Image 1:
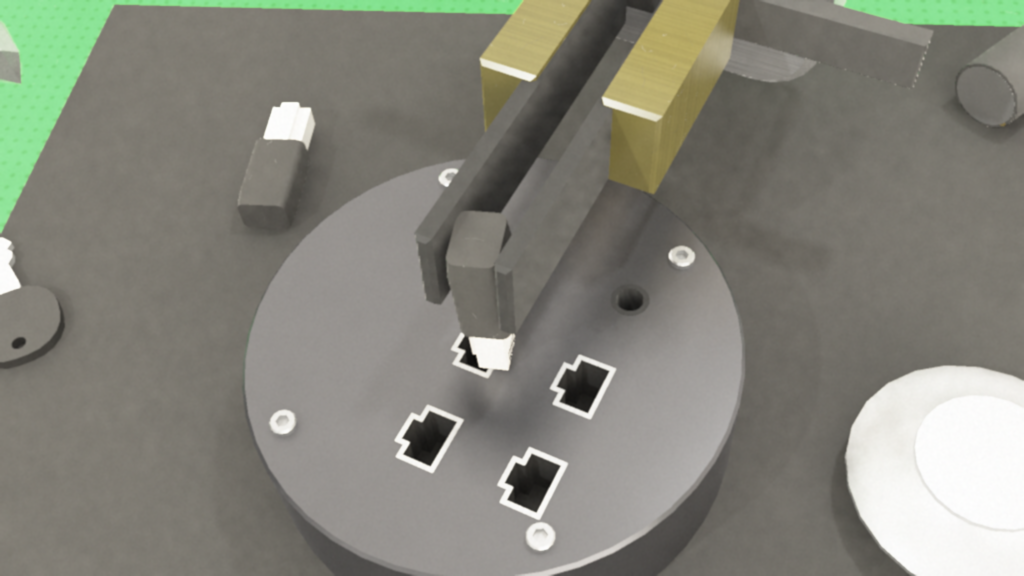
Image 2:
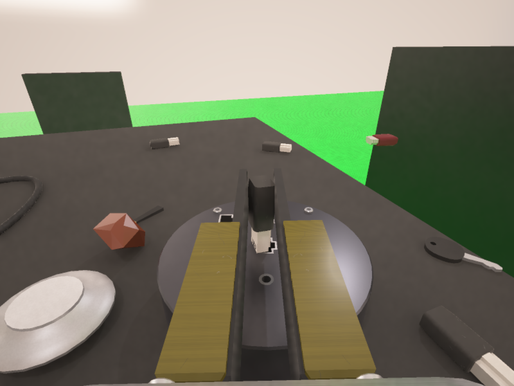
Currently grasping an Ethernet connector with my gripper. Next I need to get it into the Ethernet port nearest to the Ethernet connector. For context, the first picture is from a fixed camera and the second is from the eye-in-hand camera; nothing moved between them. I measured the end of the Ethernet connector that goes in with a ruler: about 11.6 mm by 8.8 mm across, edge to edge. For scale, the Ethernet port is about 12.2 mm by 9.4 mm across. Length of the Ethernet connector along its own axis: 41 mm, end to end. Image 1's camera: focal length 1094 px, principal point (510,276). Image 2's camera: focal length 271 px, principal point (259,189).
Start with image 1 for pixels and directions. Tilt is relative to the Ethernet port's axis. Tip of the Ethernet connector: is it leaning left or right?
Right.
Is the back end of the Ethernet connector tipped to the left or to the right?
left
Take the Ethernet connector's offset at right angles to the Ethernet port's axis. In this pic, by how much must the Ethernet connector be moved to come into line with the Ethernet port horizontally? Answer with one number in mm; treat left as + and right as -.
+3.2 mm
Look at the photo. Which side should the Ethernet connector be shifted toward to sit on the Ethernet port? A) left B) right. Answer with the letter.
A
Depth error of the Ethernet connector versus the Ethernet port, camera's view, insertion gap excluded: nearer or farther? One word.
nearer
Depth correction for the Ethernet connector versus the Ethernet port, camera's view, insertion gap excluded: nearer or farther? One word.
farther
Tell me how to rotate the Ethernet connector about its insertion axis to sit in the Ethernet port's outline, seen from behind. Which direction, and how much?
Clockwise, 16 degrees
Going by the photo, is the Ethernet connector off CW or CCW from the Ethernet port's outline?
It's off 16° CCW.
